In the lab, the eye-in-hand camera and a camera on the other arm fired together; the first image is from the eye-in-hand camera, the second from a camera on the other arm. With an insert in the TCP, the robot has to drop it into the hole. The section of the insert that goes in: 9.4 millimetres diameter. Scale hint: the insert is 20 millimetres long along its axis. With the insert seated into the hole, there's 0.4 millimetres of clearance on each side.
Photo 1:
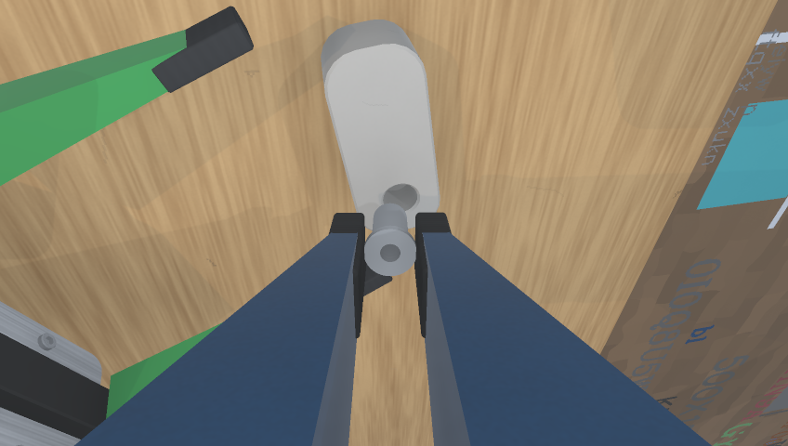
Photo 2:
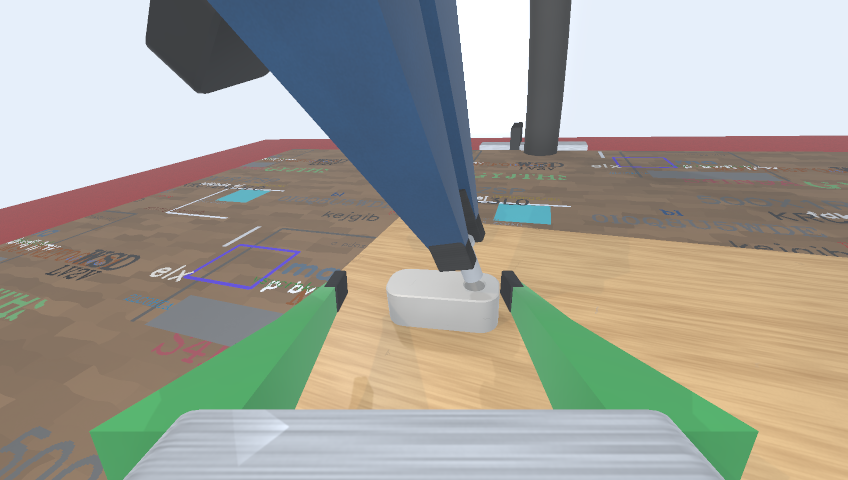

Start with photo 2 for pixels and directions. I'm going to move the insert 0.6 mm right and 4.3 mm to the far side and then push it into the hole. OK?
No. Tilt the insert's back end 17 degrees right and 5 degrees to the far side, pivoting on its tip. Then make that move, and slide it straight in.
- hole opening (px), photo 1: (400, 200)
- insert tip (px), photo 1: (390, 218)
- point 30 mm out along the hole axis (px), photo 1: (422, 273)
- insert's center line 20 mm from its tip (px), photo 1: (390, 252)
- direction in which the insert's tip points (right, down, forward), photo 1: [-0.01, -0.40, 0.92]
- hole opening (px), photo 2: (474, 284)
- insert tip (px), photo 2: (473, 276)
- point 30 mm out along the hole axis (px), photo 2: (475, 230)
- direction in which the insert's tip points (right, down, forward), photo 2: [0.37, 0.81, 0.46]
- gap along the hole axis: 7.7 mm
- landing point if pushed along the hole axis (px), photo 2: (473, 289)
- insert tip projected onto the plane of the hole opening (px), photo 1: (385, 202)
